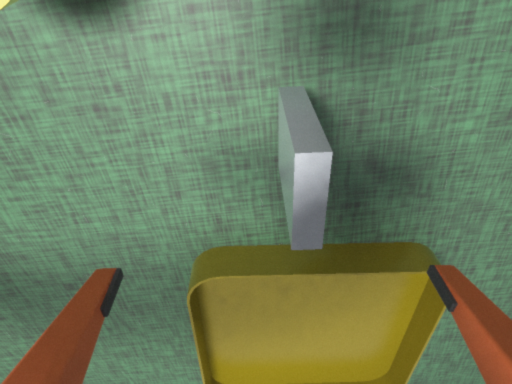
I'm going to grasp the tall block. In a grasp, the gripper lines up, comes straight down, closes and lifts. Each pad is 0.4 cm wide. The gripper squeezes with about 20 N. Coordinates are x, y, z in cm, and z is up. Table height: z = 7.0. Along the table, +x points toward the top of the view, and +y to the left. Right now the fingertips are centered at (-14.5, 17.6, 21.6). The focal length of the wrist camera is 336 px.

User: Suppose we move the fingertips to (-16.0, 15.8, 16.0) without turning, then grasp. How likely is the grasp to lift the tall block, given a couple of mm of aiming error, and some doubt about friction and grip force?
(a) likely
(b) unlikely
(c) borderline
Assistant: c
